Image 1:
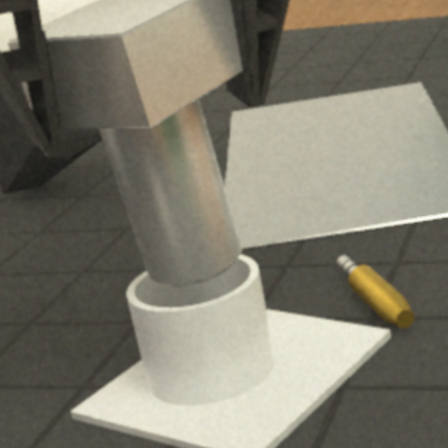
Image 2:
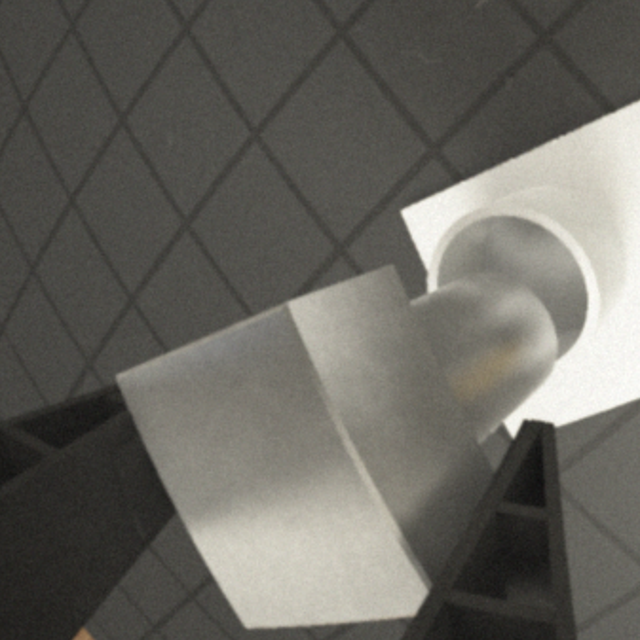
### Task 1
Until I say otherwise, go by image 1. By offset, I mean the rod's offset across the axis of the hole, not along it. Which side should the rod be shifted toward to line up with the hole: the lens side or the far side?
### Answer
the far side
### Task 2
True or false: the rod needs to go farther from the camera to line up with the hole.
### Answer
True
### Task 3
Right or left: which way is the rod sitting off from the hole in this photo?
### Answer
right
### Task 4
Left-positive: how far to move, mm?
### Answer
1.6 mm
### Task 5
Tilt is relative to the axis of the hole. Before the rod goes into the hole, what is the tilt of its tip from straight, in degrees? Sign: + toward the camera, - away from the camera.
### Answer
-2°
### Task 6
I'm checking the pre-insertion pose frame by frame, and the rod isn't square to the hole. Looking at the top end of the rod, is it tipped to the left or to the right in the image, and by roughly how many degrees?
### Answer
To the left, about 5°
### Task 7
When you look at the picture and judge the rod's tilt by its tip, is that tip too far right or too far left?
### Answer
The tip is too far right.
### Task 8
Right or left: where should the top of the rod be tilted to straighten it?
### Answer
right
